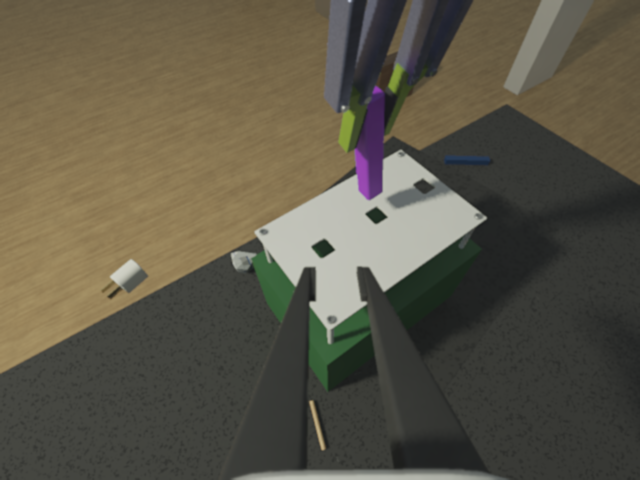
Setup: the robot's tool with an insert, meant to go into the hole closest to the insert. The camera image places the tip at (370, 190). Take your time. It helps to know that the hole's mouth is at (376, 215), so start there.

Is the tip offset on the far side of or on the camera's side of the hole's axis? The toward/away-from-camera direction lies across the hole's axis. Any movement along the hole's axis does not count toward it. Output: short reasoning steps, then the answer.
Tip at (370, 190), hole at (376, 215)
Gap along the axis ≈ 26.5 mm
Pushed straight in, it lands at (367, 210)
Its miss has a component of 3.4 px away from the camera
Scale that way ≈ 0.86 px/mm
Offset = 3.4 / 0.86 = 4.0 mm
Answer: Far side
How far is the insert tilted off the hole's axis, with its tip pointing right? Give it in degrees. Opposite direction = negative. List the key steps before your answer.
Tip at (370, 190)
50 mm back along its center line: (369, 149)
If it were straight, that would be at (376, 144)
The difference has a component of 7.0 px left
At about 1.38 px/mm, that's 7.0 / 1.38 = 5.1 mm
Its tail end leans asin(5.1 / 50) = 6° that way, so its tip points right
Answer: +6
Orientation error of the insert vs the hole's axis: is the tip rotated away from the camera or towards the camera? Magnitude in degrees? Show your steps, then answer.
If it were straight, the insert would be seen about 42° from end-on
It's seen about 37° from end-on
Its tail end leans 42 - 37 = 5° towards the camera, so its tip points away from the camera
Answer: Away, 5°
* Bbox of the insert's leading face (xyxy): [357, 179, 384, 201]
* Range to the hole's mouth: 32.2 cm
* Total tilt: 8°
